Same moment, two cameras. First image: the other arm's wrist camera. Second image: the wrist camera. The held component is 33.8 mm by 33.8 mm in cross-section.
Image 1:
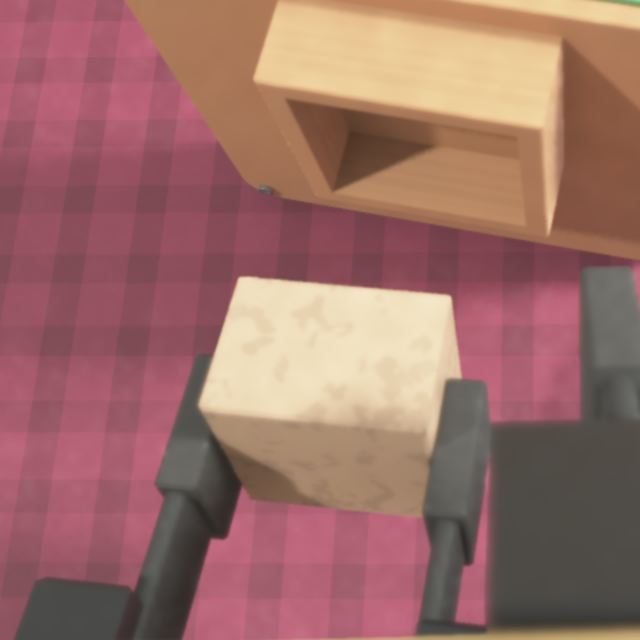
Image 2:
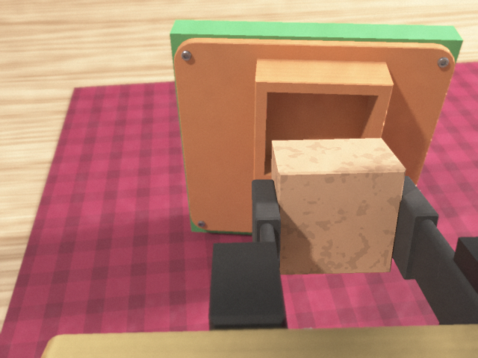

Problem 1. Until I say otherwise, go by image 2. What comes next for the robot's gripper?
Swing the held component's tail end 7 degrees left and 14 degrees away from the camera, pivoting on its leading end. Move the held component 6.2 mm away from the camera. Then guide it straight in.
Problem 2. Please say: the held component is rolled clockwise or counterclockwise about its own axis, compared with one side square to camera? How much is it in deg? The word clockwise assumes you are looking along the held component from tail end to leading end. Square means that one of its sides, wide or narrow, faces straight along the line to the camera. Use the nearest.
Clockwise, 22 degrees
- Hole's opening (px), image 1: [415, 167]
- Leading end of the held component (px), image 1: [359, 339]
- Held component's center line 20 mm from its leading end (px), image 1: [334, 446]
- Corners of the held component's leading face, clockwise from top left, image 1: [244, 277], [447, 295], [461, 394], [284, 377]
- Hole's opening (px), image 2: [316, 138]
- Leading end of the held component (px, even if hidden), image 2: [323, 187]
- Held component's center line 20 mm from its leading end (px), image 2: [335, 219]
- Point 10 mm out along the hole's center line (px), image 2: [318, 154]
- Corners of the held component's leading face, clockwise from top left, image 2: [273, 141], [378, 139], [368, 228], [272, 230]
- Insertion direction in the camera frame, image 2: [0.07, -0.66, 0.75]
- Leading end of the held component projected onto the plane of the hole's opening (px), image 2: [317, 125]
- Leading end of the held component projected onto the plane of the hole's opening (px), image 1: [408, 152]
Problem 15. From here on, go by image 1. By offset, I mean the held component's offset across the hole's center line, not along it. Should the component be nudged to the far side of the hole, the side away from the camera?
Yes
